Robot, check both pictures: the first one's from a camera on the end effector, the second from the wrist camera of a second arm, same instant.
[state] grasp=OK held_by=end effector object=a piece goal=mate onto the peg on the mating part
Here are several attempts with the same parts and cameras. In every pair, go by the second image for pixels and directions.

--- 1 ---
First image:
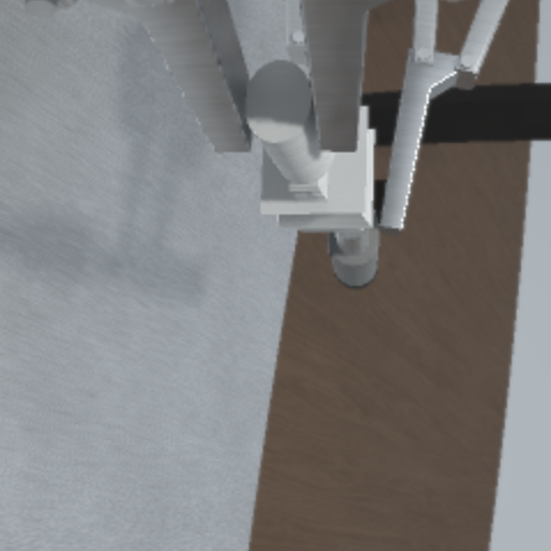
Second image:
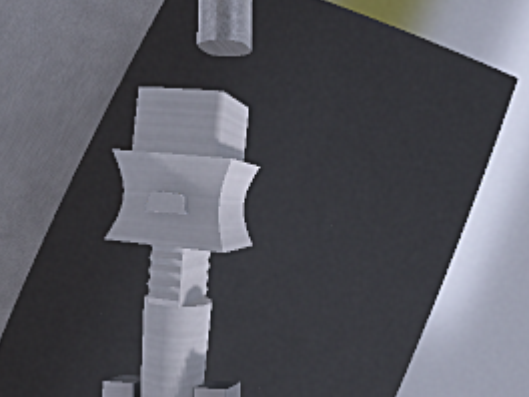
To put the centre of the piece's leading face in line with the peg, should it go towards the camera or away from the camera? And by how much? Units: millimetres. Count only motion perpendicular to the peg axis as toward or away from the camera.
2 mm away

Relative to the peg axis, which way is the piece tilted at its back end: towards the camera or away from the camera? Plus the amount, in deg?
1.8° away

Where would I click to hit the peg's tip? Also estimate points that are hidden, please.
(224,48)

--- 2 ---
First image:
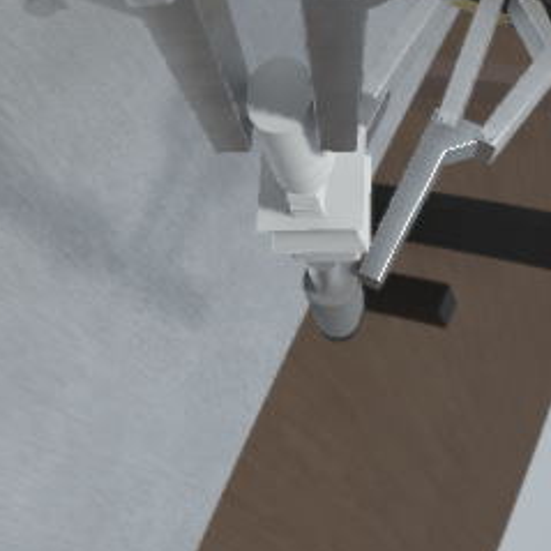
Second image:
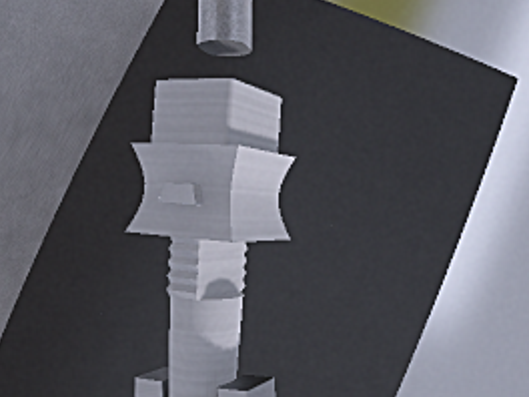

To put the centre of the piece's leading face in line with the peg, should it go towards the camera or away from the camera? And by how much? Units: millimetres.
4 mm away

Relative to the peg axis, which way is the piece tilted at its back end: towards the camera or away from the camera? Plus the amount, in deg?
1.2° away

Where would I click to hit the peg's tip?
(224,48)

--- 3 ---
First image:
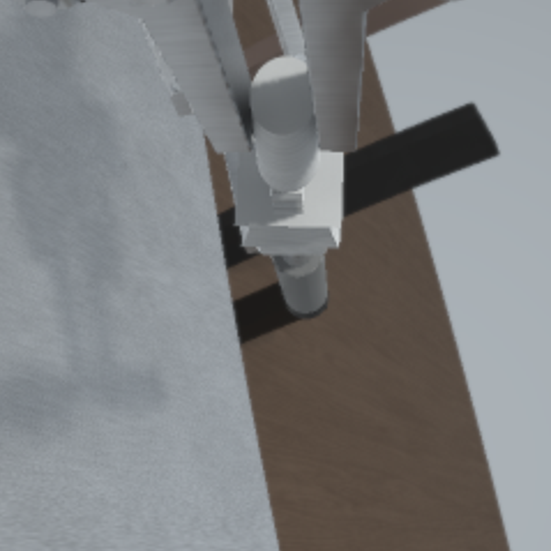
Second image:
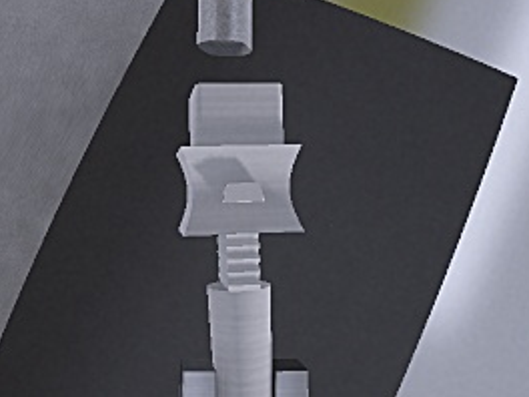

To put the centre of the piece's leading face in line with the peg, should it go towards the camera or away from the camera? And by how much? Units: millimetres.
4 mm towards

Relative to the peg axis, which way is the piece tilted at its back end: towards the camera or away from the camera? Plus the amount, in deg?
1.5° away

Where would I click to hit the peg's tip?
(224,48)

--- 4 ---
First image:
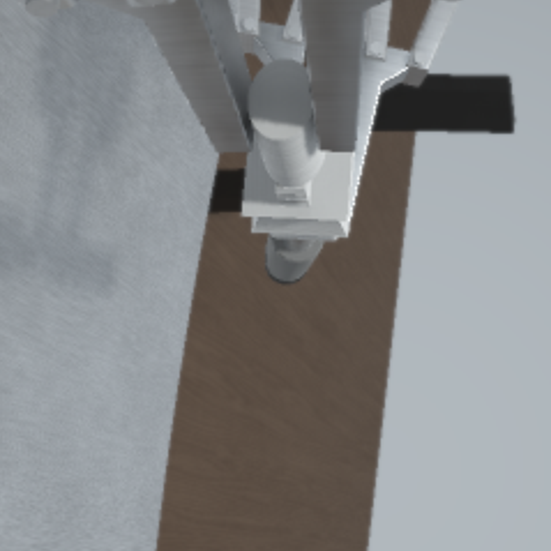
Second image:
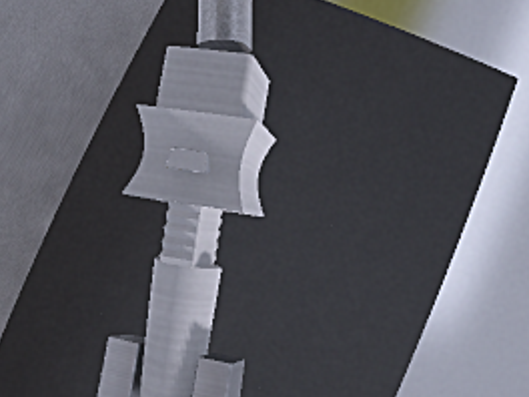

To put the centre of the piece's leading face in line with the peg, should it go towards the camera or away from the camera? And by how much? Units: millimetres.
2 mm away

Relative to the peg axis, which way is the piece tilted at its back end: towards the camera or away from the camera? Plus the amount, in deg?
0.4° towards

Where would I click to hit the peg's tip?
(224,48)

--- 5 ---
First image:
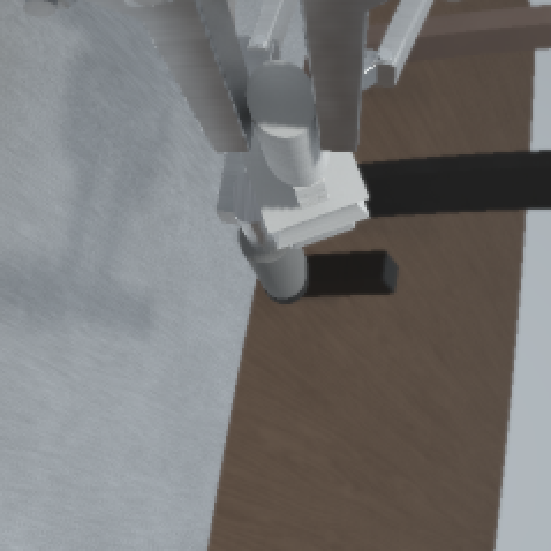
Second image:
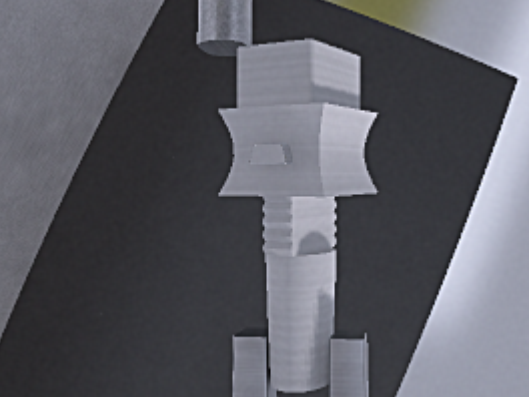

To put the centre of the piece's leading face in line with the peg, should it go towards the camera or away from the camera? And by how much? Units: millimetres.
2 mm away

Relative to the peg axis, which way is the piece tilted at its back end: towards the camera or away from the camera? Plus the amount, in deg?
3.5° away

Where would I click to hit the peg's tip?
(224,48)

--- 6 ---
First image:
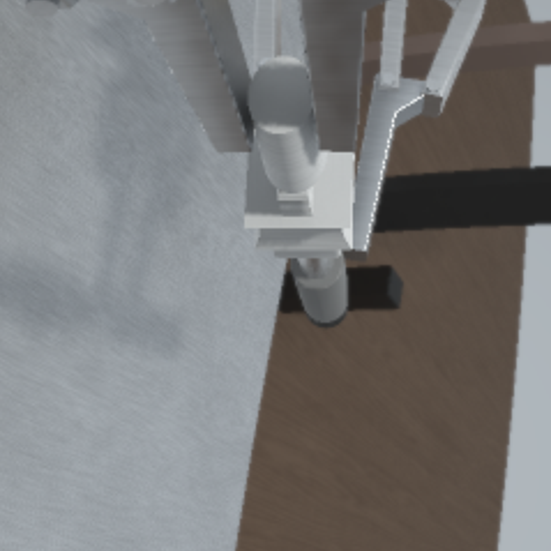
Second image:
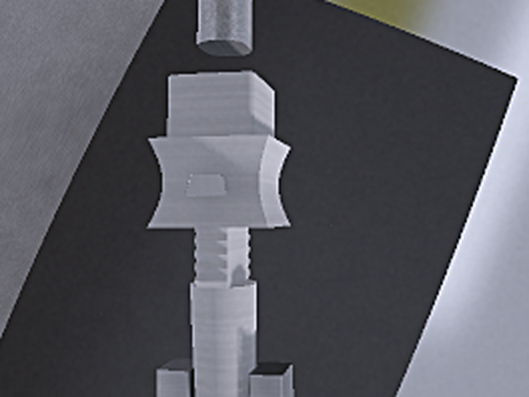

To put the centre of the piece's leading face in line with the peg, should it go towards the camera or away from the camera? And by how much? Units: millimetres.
0 mm

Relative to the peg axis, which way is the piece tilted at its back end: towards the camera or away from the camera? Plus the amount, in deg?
0.0°

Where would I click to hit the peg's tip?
(224,48)
